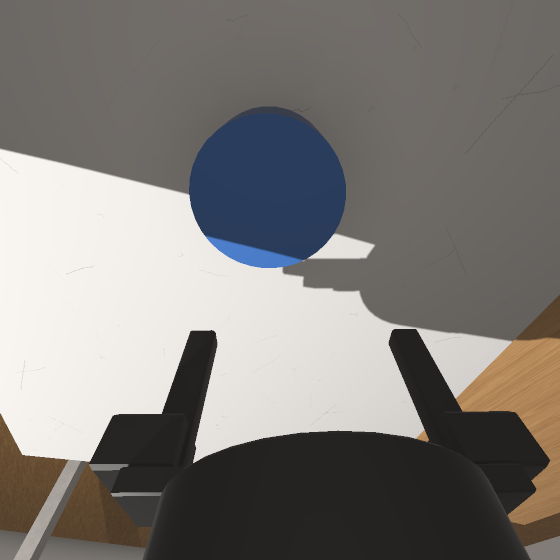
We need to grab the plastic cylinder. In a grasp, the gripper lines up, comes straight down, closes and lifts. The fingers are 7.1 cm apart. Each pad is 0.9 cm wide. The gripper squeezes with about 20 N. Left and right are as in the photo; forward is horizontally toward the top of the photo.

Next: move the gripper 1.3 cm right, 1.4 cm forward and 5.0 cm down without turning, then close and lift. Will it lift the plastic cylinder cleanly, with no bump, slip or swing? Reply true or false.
false

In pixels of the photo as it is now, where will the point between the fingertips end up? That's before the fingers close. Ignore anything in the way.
[321, 248]

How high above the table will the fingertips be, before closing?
1.3 cm
